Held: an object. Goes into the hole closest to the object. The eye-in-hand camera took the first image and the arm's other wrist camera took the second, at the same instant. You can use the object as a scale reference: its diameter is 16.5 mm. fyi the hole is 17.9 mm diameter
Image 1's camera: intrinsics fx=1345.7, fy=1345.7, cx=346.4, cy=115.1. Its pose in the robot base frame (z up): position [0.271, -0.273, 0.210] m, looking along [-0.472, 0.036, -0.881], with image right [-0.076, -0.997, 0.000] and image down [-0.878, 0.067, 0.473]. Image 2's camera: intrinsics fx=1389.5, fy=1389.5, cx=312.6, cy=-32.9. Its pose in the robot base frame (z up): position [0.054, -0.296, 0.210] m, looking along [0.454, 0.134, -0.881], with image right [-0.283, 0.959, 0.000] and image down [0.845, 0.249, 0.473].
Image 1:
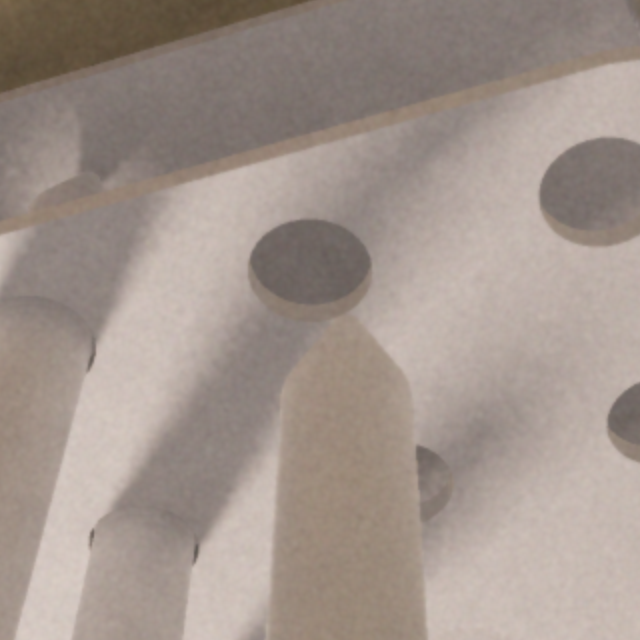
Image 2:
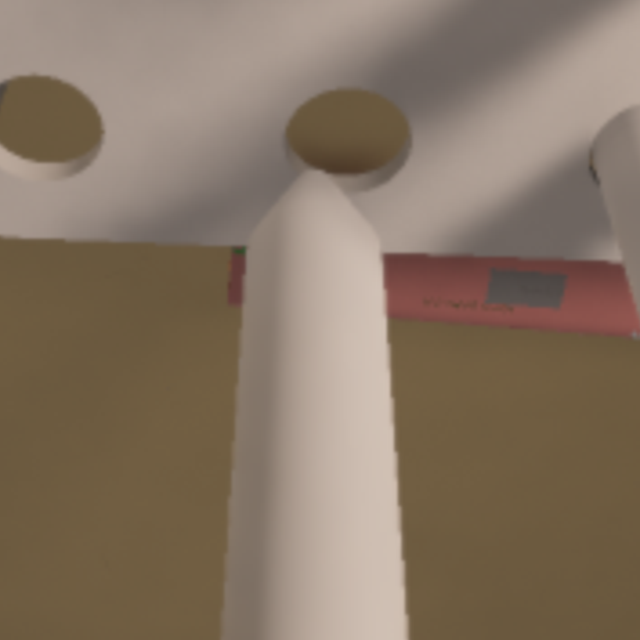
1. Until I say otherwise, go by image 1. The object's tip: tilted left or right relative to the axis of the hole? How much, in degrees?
0.0 degrees
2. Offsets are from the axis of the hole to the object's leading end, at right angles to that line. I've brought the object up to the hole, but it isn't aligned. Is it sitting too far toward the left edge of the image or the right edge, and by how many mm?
The right edge, 5.3 mm
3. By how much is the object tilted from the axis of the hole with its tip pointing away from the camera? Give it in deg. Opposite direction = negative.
0.0
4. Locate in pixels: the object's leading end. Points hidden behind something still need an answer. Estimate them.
x=346, y=326
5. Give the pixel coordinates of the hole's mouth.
x=310, y=271
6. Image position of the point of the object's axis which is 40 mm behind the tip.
x=346, y=551
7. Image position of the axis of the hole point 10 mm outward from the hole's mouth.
x=308, y=313
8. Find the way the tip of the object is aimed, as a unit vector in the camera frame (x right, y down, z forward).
[0.00, -0.47, 0.88]
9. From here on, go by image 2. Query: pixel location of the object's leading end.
x=313, y=181
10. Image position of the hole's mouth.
x=347, y=142
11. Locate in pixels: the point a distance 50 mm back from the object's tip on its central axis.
x=314, y=488
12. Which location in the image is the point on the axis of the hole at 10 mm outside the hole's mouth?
x=349, y=186
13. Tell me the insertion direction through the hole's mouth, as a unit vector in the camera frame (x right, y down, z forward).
[0.00, -0.47, 0.88]
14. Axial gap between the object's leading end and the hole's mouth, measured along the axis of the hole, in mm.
12.2 mm
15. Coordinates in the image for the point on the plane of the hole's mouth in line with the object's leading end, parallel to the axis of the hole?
x=313, y=128
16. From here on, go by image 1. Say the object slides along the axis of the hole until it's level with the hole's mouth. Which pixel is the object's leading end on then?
x=346, y=274
